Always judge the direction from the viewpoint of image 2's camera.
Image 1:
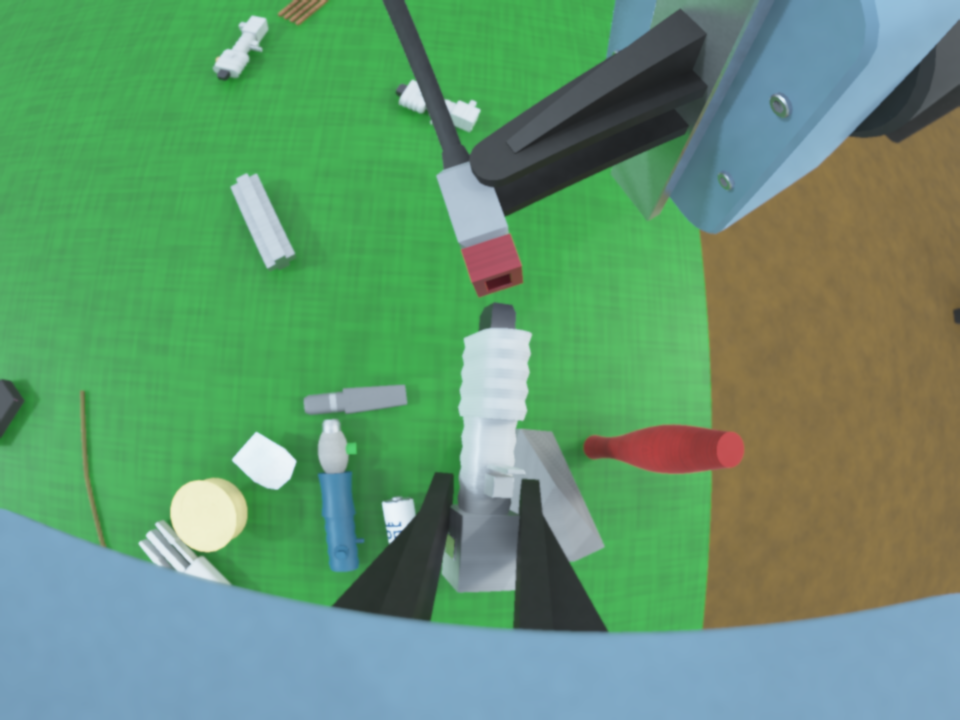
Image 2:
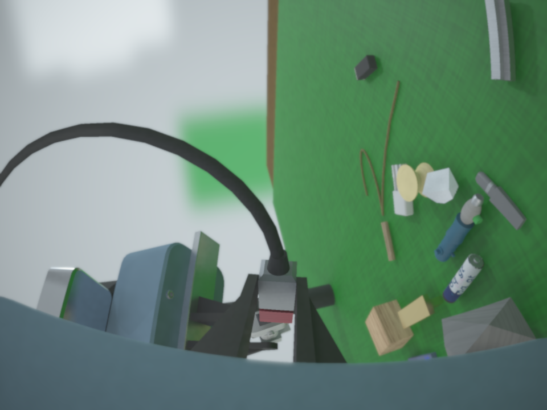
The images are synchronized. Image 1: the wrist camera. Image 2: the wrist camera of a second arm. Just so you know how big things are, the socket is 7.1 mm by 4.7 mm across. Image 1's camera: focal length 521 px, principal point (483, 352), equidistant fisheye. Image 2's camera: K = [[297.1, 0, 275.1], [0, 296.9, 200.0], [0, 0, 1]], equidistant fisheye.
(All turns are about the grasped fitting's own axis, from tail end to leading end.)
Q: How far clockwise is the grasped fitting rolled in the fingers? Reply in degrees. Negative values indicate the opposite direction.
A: -22
